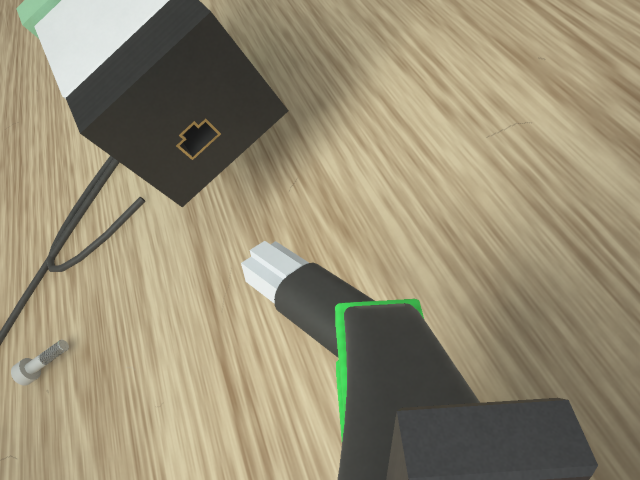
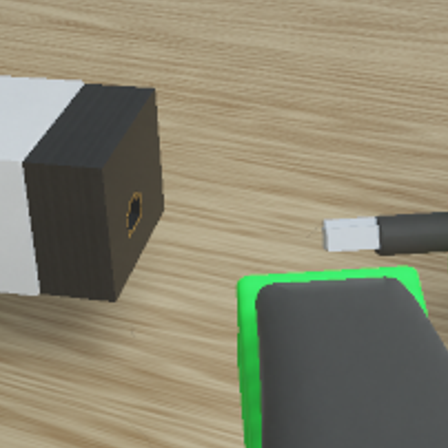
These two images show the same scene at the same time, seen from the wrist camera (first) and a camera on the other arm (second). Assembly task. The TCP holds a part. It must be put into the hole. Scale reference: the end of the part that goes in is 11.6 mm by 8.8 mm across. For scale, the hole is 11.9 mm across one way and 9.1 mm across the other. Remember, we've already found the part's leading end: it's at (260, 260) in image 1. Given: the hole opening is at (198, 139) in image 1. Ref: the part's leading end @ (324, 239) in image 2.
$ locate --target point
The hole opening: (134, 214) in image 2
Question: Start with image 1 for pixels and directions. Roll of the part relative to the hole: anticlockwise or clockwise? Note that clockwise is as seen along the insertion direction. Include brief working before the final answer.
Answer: Across its tip, its midline runs from (242, 272) to (276, 250)
Matched to the hole, that would run from (247, 278) to (273, 243)
So it's rolled about 30° clockwise
=> Clockwise

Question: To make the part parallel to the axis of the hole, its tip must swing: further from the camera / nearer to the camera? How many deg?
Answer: Nearer, 3°

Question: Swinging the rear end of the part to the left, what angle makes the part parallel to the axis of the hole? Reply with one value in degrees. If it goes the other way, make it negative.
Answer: 16
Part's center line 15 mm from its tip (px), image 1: (297, 286)
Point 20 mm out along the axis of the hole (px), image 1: (220, 170)
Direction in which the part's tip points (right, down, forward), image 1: [-0.69, -0.40, 0.60]
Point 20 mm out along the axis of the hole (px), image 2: (197, 220)
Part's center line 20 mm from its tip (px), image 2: (393, 234)
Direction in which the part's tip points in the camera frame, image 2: [-1.00, 0.06, -0.02]
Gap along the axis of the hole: 59.6 mm
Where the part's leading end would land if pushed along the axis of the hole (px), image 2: (129, 221)
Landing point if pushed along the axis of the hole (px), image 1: (186, 148)

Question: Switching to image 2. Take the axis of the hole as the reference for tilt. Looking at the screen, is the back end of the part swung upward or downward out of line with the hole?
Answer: upward
